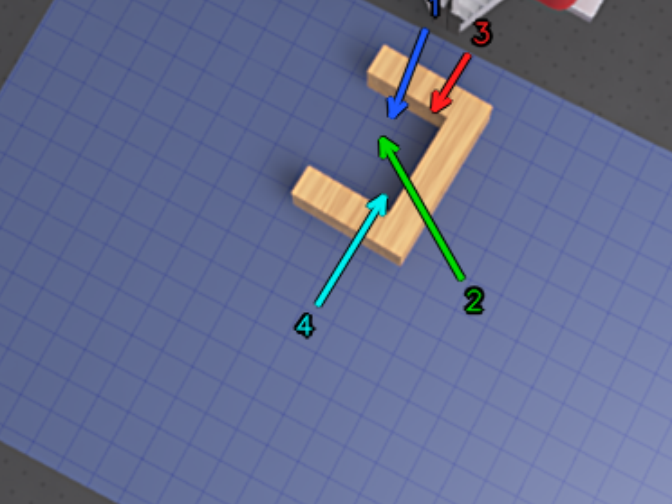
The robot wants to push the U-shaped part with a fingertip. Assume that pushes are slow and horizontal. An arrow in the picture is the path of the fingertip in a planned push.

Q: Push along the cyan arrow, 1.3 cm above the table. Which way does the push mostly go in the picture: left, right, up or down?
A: up

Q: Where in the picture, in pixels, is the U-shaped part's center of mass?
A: [404, 163]

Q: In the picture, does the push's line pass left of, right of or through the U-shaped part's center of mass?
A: Through it

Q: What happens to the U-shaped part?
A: It slides along with almost no turn.
